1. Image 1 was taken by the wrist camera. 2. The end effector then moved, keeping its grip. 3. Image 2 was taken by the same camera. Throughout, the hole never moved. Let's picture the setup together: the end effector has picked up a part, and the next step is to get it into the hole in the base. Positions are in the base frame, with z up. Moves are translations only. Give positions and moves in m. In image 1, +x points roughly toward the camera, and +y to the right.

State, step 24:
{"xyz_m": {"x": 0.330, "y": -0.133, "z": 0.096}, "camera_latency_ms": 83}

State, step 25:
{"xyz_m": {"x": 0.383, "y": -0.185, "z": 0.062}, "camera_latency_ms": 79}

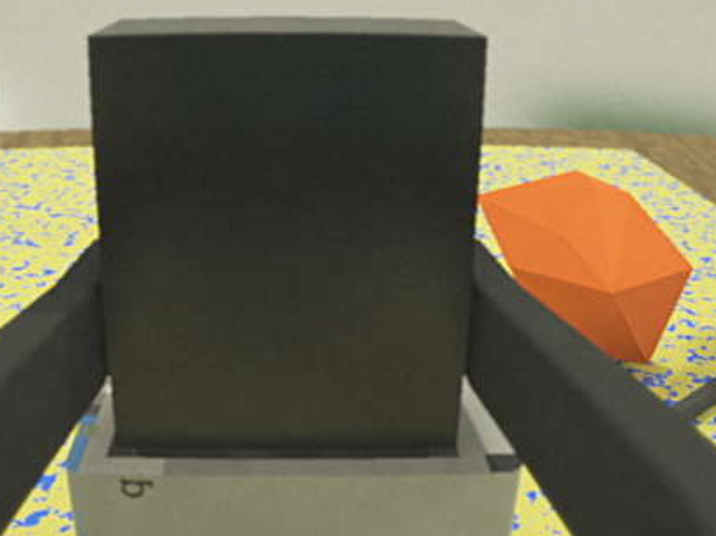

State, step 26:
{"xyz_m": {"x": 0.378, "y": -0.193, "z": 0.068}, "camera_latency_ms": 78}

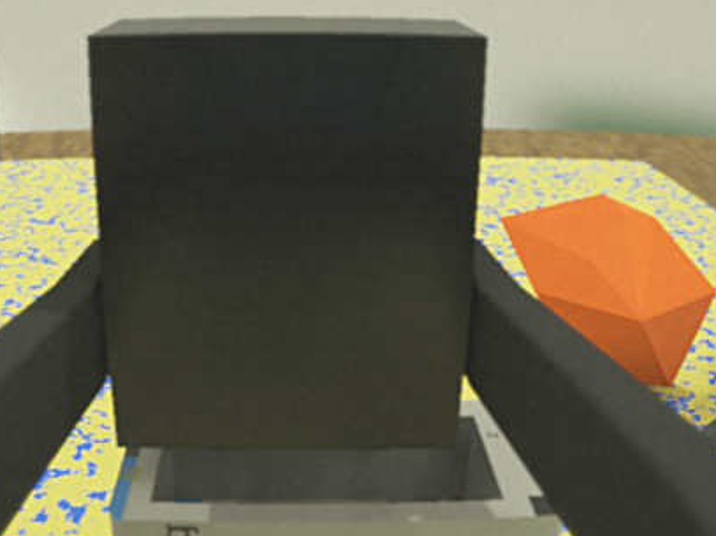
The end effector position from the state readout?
{"x": 0.378, "y": -0.193, "z": 0.068}

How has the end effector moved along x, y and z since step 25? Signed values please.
{"x": -0.005, "y": -0.008, "z": 0.006}

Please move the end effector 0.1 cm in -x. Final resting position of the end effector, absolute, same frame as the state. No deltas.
{"x": 0.377, "y": -0.193, "z": 0.068}
